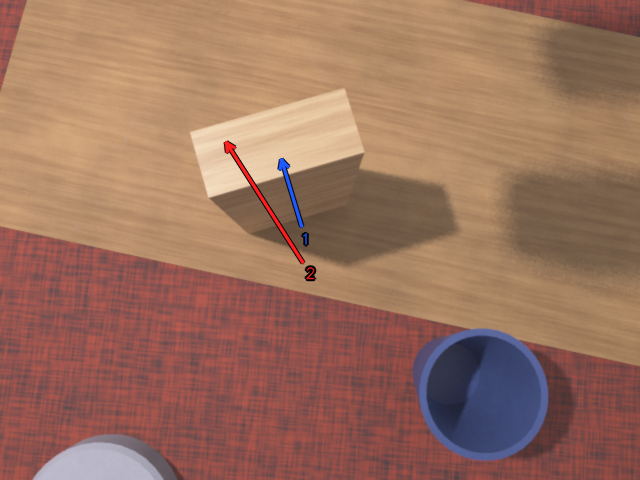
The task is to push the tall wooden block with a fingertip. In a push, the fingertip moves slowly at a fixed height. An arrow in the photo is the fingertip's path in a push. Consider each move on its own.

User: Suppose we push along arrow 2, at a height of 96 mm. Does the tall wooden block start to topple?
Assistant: Yes.

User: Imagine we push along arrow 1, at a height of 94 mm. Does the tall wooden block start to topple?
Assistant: Yes
